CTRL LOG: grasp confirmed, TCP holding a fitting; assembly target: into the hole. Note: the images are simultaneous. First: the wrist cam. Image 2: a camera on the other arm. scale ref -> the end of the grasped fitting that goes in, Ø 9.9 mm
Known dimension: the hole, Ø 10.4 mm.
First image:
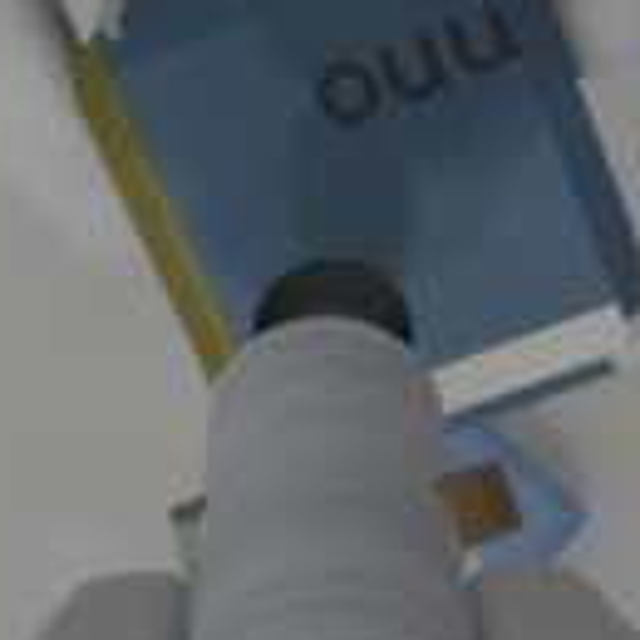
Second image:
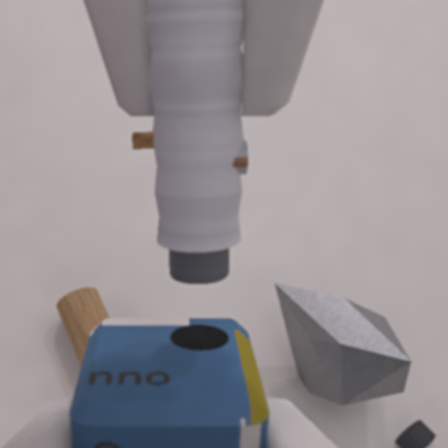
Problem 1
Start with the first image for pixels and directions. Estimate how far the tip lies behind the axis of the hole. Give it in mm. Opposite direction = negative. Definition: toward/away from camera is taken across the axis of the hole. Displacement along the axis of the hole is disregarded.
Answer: -1

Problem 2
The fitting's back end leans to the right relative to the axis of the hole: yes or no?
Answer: Yes
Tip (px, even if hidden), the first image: (324, 386)
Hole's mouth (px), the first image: (332, 333)
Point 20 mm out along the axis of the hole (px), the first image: (324, 467)
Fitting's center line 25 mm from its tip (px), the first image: (329, 593)
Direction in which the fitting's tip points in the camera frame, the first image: [0.02, -0.38, 0.92]
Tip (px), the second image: (199, 274)
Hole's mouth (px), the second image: (199, 337)
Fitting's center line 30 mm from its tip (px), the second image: (196, 72)
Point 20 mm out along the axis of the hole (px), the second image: (202, 224)
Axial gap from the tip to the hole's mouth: 12 mm
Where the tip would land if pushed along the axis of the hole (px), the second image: (197, 340)
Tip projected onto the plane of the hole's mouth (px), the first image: (329, 312)
